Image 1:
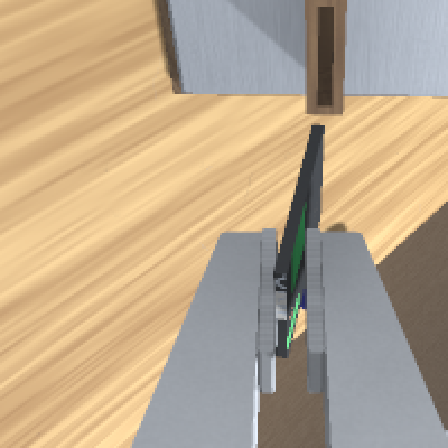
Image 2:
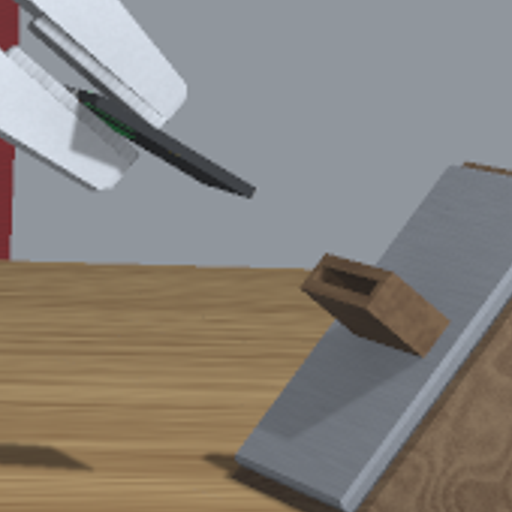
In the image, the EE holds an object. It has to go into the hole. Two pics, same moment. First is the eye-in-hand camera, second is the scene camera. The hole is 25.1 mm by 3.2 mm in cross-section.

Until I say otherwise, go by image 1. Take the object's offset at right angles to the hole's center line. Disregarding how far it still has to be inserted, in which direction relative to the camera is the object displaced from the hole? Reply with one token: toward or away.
away
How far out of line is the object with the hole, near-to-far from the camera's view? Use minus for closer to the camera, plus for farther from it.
+3 mm
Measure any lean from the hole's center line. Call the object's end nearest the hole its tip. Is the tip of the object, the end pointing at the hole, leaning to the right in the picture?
Yes
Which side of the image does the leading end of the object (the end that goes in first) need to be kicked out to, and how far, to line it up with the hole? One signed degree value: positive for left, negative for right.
9°
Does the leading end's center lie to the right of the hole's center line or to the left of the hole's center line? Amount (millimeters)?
left, 1 mm
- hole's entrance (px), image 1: (325, 59)
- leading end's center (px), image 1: (317, 172)
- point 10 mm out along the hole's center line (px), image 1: (324, 93)
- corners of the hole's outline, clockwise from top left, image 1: (317, 7), (334, 7), (332, 106), (317, 106)
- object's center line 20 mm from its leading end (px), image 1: (295, 258)
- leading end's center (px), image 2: (230, 186)
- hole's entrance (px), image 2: (345, 280)
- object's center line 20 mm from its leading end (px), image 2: (134, 129)
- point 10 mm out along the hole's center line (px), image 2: (303, 244)
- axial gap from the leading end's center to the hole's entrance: 28 mm
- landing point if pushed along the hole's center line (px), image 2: (348, 286)
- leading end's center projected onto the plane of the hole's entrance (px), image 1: (319, 70)
